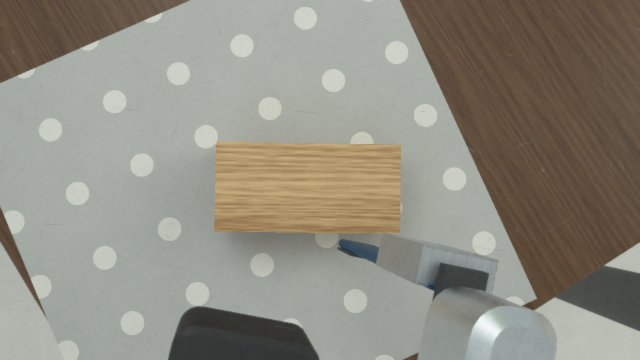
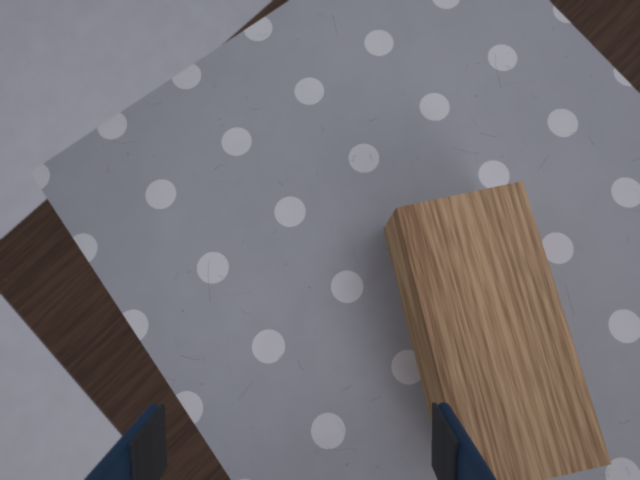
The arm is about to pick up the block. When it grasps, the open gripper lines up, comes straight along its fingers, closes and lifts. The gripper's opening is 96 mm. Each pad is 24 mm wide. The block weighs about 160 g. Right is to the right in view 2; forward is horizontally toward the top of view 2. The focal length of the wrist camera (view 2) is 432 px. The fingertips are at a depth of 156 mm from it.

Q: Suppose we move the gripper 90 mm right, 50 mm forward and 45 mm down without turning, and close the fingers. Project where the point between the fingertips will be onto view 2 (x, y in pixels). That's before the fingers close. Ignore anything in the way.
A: (491, 301)

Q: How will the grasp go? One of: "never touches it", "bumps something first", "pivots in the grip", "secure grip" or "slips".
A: secure grip
